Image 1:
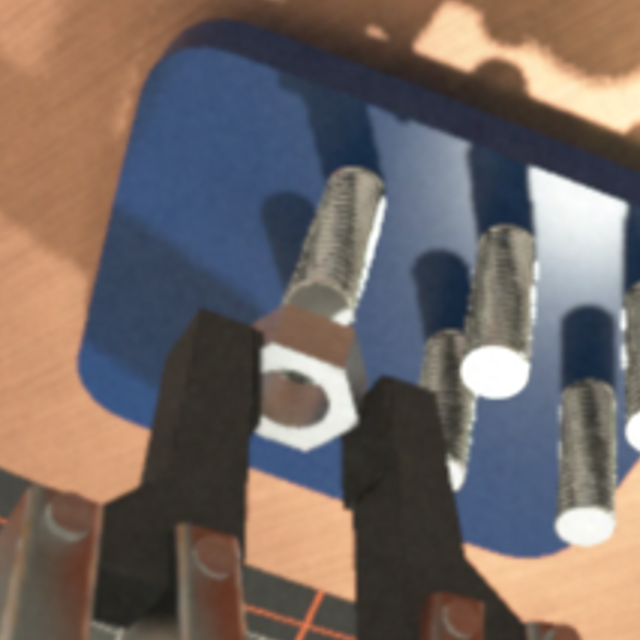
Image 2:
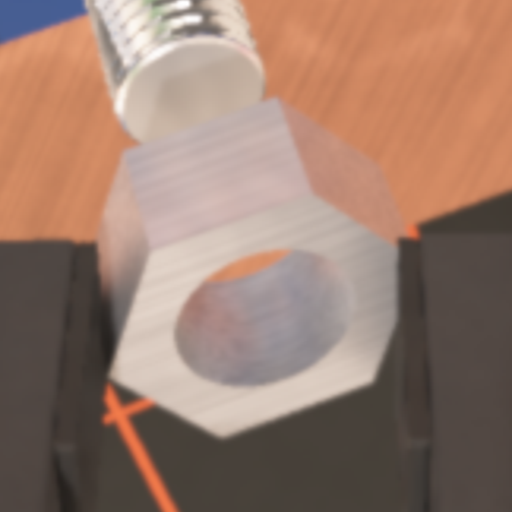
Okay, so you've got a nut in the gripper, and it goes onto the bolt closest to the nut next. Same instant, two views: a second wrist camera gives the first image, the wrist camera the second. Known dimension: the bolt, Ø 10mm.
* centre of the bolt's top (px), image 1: [319, 308]
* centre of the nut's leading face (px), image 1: [303, 356]
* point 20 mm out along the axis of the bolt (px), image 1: [288, 405]
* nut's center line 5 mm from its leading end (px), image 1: [295, 381]
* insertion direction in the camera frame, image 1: [0.21, -0.52, 0.83]
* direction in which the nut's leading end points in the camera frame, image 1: [0.22, -0.53, 0.82]
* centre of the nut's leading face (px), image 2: [232, 215]
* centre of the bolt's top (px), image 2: [193, 99]
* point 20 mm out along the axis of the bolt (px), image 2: [267, 331]
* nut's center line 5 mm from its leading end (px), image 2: [251, 275]
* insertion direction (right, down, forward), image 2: [-0.26, -0.50, 0.82]
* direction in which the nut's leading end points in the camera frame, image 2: [-0.26, -0.50, 0.83]
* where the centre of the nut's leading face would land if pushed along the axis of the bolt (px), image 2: [195, 100]
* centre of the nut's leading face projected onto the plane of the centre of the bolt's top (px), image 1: [319, 307]
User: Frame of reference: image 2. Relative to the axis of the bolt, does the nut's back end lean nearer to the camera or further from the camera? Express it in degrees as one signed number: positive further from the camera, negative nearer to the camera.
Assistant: 0
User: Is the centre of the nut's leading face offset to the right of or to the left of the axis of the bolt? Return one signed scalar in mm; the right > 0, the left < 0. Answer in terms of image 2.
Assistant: 0.1
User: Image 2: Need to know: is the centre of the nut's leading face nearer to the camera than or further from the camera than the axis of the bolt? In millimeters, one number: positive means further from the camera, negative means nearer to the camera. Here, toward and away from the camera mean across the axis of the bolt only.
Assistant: 0.2
